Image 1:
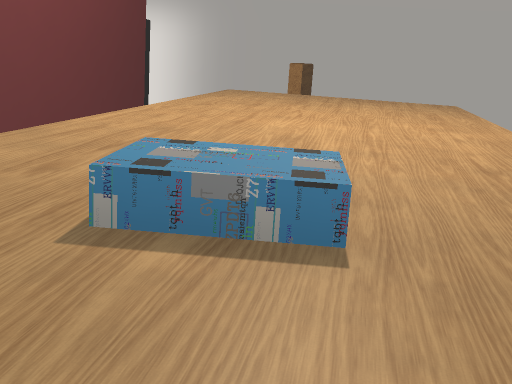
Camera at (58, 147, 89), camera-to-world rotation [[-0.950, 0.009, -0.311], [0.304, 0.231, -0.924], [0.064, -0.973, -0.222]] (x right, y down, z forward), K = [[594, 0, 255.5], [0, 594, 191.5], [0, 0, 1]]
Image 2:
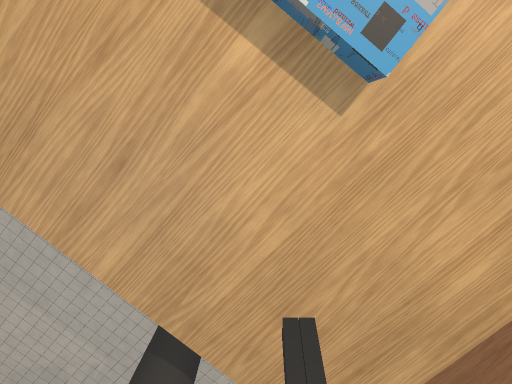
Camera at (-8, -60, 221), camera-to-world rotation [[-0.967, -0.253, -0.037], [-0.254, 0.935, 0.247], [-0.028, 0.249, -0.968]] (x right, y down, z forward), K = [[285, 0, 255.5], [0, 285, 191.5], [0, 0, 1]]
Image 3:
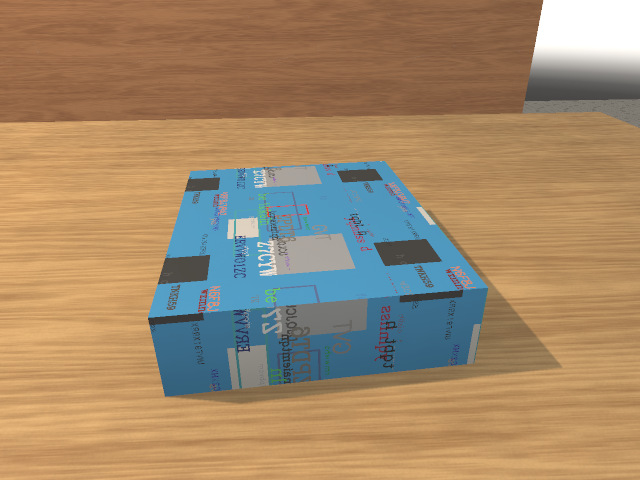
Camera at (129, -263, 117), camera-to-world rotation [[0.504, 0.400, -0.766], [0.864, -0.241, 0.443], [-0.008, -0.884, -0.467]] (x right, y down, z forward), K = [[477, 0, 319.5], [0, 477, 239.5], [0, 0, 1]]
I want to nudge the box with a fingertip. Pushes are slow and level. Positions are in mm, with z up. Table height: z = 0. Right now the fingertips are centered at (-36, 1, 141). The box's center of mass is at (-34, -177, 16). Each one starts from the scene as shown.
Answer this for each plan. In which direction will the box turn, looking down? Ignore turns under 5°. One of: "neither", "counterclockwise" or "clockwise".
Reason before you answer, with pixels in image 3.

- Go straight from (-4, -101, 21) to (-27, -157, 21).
Center of mass: (303, 247)
Path: (479, 223) to (349, 232)
Looking along the push, its line passes 1 mm right of the center of mass.
That leaves almost no lever to turn it.
Answer: neither

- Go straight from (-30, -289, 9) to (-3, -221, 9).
Center of mass: (303, 247)
Path: (16, 352) to (235, 331)
Looking along the push, its line passes 46 mm right of the center of mass.
Pushing on the right turns it counterclockwise.
Answer: counterclockwise

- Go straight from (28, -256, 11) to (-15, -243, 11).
Center of mass: (303, 247)
Path: (157, 432) to (164, 331)
Looking along the push, its line passes 59 mm left of the center of mass.
Pushing on the left turns it clockwise.
Answer: clockwise

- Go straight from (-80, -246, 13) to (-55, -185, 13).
Center of mass: (303, 247)
Path: (120, 249) to (268, 239)
Looking along the push, its line passes 16 mm left of the center of mass.
Pushing on the left turns it clockwise.
Answer: clockwise

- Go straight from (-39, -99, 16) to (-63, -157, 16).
Center of mass: (303, 247)
Path: (430, 207) to (310, 215)
Looking along the push, its line passes 34 mm right of the center of mass.
Pushing on the right turns it counterclockwise.
Answer: counterclockwise
